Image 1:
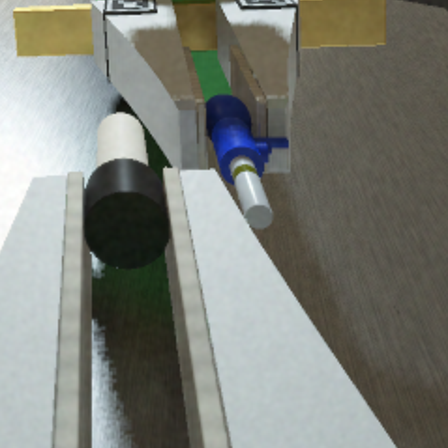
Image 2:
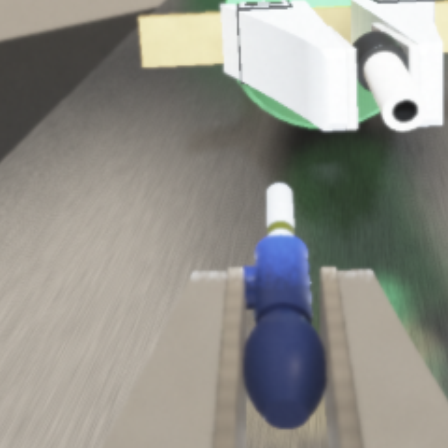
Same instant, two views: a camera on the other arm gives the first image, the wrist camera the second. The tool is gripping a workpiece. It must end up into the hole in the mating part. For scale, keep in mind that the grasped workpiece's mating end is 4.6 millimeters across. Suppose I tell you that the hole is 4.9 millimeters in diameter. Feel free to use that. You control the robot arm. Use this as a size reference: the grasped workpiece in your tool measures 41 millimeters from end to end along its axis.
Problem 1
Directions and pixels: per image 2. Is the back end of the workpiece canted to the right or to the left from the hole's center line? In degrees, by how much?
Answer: 3 degrees left

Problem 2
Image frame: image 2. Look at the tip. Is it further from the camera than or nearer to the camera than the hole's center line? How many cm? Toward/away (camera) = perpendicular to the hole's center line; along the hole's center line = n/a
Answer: 0.98 cm further

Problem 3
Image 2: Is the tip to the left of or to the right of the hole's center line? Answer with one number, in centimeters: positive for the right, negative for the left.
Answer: -2.56

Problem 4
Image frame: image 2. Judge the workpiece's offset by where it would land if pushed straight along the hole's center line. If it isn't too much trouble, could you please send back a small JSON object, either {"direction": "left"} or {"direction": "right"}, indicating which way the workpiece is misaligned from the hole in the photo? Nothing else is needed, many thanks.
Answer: {"direction": "left"}
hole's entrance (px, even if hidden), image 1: (120, 134)
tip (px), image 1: (259, 217)
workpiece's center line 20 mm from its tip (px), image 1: (237, 154)
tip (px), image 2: (279, 193)
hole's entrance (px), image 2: (405, 111)
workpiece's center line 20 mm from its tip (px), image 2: (281, 277)
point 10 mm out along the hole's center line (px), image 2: (422, 143)
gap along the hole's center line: 0.03 cm
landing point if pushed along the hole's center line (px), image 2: (279, 192)
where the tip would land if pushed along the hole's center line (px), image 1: (259, 218)

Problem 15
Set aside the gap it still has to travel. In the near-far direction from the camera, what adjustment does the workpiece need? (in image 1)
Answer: Move it nearer the camera.
